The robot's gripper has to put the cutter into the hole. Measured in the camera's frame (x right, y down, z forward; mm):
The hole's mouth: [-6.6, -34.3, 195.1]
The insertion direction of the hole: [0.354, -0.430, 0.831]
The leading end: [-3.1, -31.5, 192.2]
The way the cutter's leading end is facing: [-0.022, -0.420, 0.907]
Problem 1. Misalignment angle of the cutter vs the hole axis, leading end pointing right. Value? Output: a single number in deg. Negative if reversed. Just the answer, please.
-21.9

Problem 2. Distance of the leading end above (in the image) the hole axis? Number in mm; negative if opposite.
-1.2

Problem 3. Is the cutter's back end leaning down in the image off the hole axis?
no

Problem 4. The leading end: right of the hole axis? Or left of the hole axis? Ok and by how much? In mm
4.6 mm right
